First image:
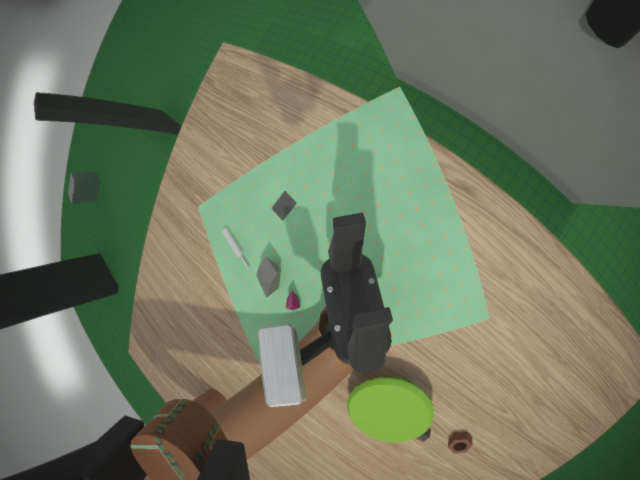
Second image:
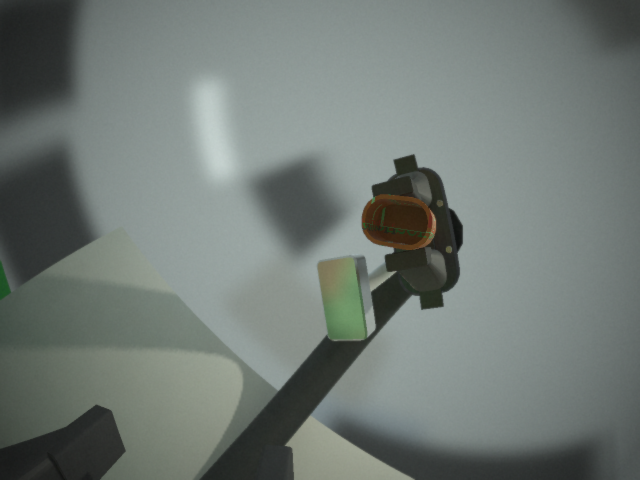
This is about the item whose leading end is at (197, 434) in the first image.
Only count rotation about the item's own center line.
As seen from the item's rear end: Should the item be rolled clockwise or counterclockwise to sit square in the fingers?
Clockwise

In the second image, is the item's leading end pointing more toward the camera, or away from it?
Toward
